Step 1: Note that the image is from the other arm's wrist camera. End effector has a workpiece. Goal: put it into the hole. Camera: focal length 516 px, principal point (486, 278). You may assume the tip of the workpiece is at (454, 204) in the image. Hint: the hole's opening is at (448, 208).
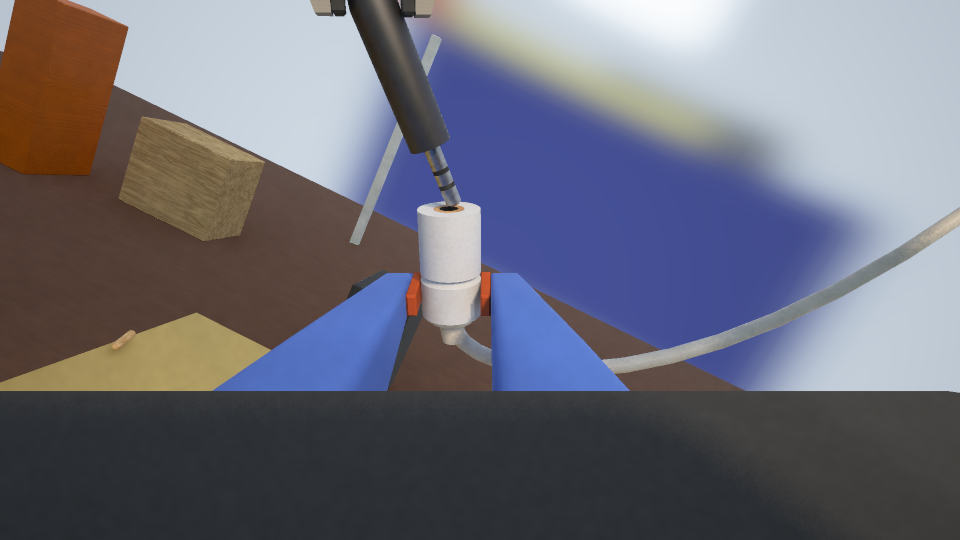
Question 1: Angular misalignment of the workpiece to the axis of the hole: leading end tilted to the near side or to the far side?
far side
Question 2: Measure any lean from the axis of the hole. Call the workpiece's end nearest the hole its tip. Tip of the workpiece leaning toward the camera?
No
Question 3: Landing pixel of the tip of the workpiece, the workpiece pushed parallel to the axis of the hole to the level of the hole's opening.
(454, 210)
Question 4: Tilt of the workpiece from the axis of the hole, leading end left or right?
right
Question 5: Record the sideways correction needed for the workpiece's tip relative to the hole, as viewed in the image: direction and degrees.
Left, 20°
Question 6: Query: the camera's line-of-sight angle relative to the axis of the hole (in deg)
76
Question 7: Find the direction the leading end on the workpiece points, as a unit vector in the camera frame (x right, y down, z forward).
[0.33, 0.81, 0.48]
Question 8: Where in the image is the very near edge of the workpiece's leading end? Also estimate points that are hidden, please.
(454, 206)
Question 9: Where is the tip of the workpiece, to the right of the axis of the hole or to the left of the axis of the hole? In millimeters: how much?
1.2 mm right
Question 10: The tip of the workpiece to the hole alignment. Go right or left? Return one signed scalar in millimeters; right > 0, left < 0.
-1.2
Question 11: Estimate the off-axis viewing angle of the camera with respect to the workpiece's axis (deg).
70
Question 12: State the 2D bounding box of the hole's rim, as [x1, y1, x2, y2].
[439, 206, 458, 211]
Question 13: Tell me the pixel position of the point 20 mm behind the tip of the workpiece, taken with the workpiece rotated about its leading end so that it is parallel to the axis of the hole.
(452, 109)
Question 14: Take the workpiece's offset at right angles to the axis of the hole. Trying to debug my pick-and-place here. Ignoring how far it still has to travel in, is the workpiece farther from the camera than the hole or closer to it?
Closer
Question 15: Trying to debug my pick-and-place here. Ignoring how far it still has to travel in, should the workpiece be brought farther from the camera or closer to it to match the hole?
Farther
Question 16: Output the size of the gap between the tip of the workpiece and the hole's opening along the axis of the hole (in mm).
1.4
